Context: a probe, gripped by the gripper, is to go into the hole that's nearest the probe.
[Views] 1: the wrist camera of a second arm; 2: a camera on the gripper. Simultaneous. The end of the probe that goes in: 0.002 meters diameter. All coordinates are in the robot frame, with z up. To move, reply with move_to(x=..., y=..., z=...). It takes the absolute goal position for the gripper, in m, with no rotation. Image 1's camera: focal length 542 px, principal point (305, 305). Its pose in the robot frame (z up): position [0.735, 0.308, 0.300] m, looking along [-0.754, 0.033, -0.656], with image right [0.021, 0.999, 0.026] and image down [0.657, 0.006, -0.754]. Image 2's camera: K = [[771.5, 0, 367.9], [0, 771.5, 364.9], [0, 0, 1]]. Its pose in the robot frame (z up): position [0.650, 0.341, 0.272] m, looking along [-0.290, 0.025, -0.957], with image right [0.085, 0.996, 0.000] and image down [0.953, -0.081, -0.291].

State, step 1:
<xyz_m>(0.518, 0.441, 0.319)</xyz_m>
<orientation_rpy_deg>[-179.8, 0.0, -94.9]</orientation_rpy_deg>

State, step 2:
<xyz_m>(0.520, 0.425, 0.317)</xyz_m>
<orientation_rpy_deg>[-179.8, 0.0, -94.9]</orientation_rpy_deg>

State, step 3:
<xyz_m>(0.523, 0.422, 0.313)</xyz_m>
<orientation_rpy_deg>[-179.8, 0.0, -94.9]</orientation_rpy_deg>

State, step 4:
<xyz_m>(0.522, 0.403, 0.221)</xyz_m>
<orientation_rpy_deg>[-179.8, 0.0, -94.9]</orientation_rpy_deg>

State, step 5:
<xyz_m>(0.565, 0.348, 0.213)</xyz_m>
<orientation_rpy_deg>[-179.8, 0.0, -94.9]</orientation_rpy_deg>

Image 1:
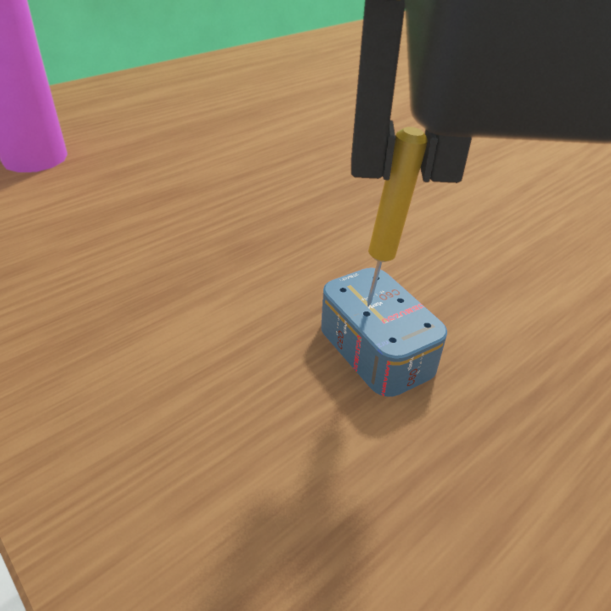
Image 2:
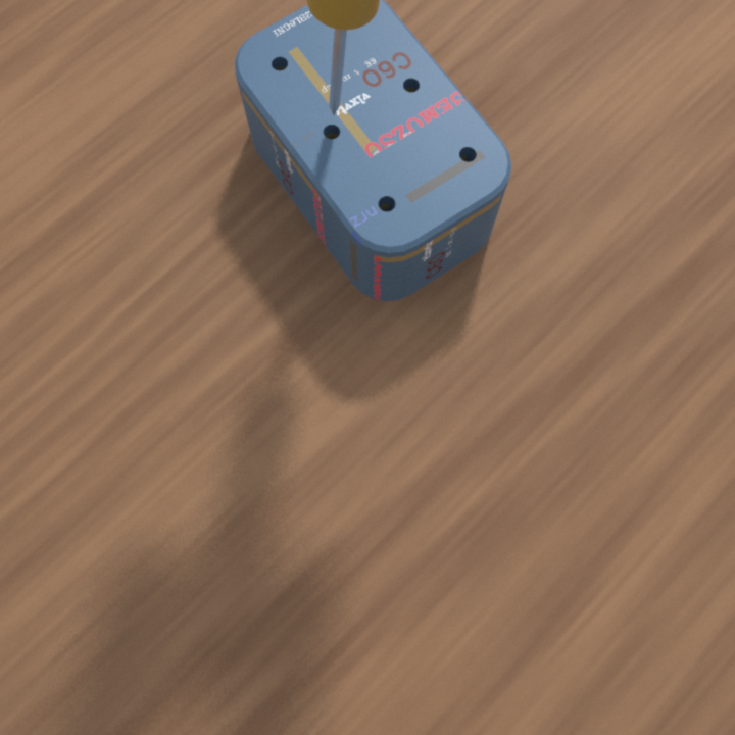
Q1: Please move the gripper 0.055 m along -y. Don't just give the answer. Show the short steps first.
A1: Now at (0.565, 0.348, 0.213)
Move by (0.000, -0.055, 0.000)
x: 0.565 + 0.000 = 0.565
y: 0.348 - 0.055 = 0.293
z: 0.213 + 0.000 = 0.213
So: move_to(x=0.565, y=0.293, z=0.213)
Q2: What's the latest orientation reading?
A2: [-179.8, 0.0, -94.9]
